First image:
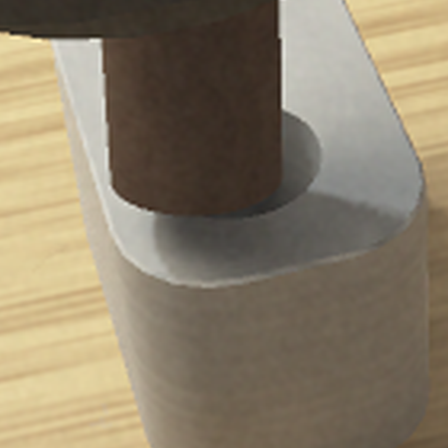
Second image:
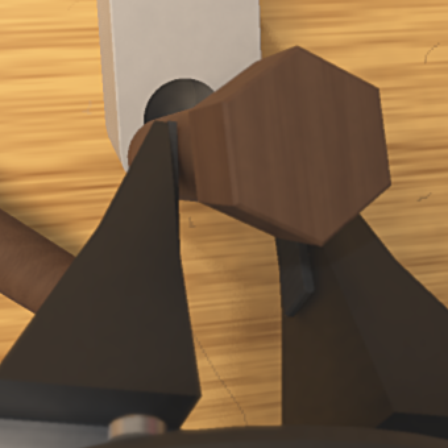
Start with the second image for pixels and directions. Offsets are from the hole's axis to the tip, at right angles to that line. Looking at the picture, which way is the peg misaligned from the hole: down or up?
Down
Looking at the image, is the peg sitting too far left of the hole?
Yes
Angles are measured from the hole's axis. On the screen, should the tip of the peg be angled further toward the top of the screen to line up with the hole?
Yes
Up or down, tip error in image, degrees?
Down 15°
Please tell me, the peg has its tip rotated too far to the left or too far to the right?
Too far to the left.
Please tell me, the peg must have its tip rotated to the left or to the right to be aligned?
To the right.
